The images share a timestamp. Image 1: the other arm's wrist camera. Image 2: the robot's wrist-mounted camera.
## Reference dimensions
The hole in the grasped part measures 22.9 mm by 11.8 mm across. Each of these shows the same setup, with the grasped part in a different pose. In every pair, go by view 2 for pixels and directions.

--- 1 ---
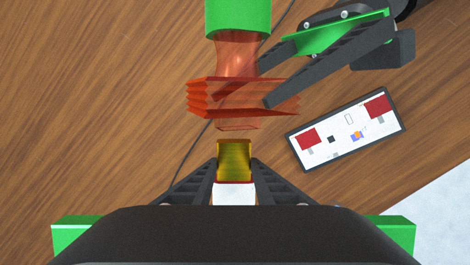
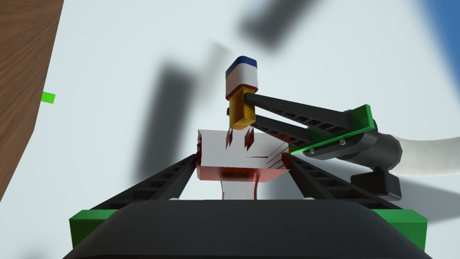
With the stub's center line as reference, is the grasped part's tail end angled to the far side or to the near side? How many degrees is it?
near side, 1°
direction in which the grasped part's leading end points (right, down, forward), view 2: [0.02, -0.93, 0.36]
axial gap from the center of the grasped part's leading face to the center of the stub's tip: 8 mm

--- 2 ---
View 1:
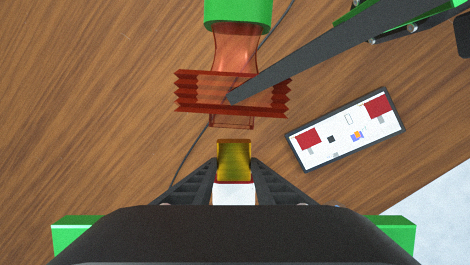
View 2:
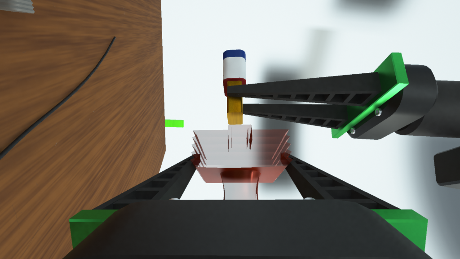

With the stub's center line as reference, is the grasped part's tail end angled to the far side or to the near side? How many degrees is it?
near side, 3°
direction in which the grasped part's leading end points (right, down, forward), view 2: [0.00, -0.91, 0.41]
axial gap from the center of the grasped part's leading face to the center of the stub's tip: 10 mm
